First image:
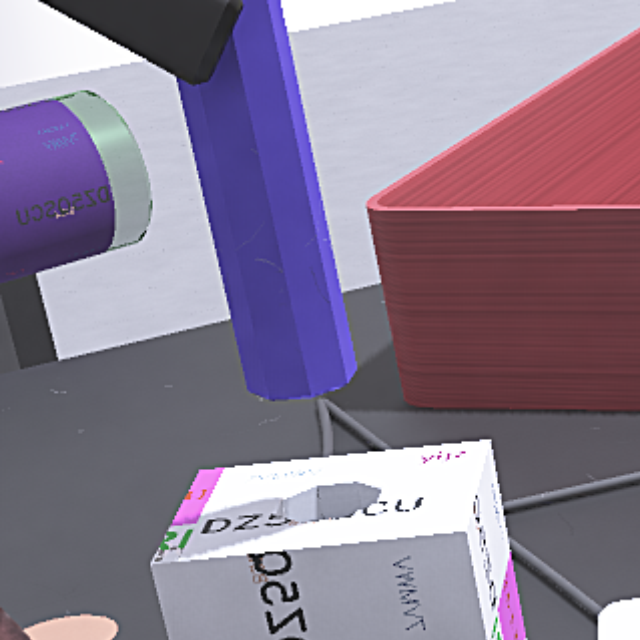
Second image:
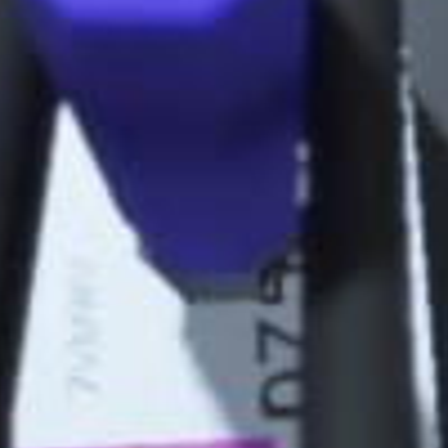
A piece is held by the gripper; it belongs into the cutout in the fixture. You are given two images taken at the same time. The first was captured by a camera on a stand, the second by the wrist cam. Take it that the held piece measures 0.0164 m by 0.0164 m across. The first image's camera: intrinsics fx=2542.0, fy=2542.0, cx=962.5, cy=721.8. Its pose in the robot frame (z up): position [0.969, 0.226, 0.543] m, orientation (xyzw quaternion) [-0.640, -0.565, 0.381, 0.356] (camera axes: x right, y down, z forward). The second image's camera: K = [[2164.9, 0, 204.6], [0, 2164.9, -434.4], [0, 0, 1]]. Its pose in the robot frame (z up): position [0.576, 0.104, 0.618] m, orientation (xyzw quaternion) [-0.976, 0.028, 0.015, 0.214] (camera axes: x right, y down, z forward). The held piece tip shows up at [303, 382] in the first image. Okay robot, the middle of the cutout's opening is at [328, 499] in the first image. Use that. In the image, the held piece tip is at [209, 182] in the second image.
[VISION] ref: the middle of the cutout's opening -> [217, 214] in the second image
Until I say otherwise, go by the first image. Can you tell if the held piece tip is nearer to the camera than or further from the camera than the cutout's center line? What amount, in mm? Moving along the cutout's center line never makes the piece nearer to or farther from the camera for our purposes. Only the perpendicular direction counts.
0 mm
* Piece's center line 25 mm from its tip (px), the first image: [270, 233]
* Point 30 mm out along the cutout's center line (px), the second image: [205, 165]
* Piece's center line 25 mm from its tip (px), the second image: [200, 134]
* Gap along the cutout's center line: 21 mm
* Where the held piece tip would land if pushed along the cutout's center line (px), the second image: [217, 214]
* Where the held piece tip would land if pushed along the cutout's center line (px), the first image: [328, 499]
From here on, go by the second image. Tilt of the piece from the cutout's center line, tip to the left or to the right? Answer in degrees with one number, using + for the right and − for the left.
-1
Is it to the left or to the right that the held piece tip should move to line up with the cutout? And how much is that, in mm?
0 mm
